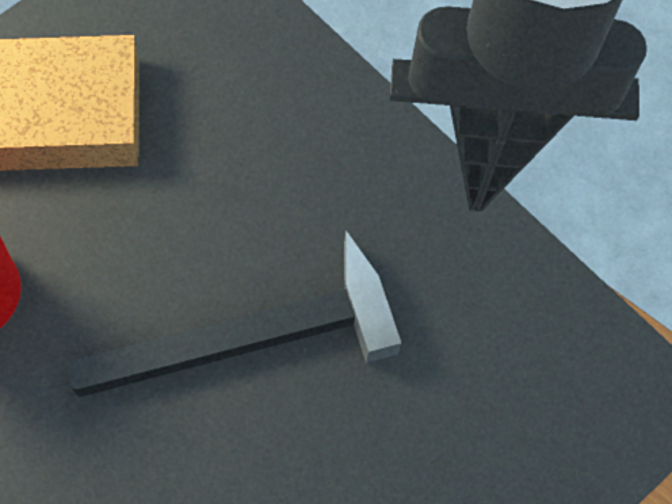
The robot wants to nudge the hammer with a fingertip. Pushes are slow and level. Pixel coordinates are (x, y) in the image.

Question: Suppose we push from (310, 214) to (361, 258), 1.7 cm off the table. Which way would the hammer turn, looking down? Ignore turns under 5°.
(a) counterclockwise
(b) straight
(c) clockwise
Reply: c
